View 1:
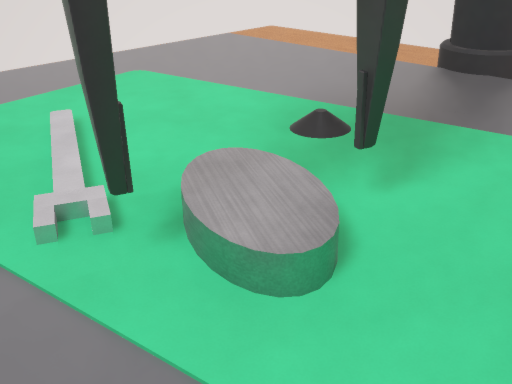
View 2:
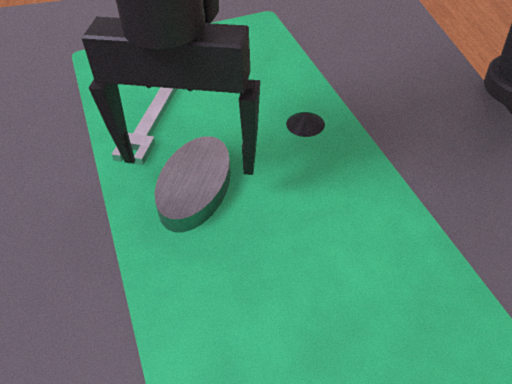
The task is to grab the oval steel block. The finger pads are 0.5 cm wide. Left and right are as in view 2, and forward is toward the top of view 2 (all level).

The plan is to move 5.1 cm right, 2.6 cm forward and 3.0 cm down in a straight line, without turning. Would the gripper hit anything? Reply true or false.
true
